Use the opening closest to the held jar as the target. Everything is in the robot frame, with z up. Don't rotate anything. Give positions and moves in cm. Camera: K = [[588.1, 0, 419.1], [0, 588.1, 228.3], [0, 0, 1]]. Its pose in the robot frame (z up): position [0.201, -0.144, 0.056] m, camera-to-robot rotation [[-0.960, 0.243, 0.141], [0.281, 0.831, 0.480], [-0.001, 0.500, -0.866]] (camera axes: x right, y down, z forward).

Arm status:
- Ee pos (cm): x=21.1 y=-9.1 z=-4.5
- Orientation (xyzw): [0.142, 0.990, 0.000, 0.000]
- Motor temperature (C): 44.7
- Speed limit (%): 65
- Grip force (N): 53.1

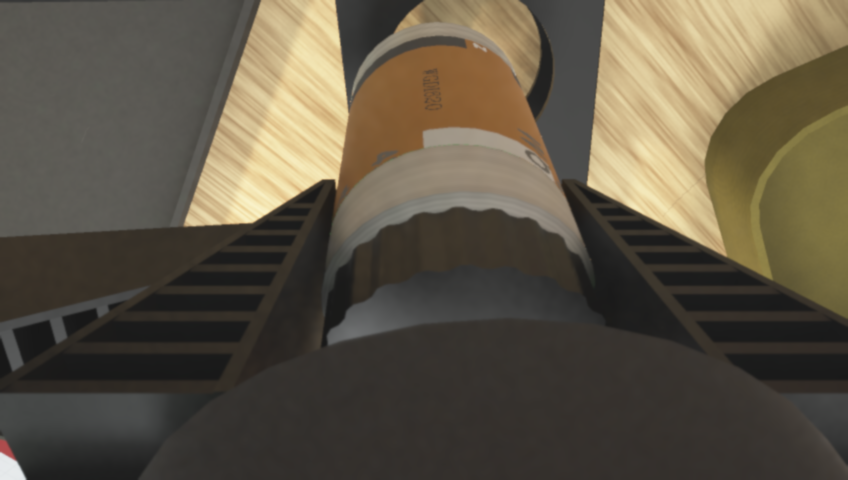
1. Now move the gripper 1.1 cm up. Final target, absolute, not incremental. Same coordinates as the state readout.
x=21.1 y=-9.1 z=-3.4
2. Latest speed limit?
65%
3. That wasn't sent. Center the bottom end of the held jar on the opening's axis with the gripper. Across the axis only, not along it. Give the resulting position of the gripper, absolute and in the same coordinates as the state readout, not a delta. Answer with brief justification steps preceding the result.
Now at x=21.1 y=-9.1 z=-4.5
Move by x=-1.0 y=-0.1 z=0.0
x: 21.1 - 1.0 = 20.1
y: -9.1 - 0.1 = -9.2
z: -4.5 + 0.0 = -4.5
So: x=20.1 y=-9.2 z=-4.5
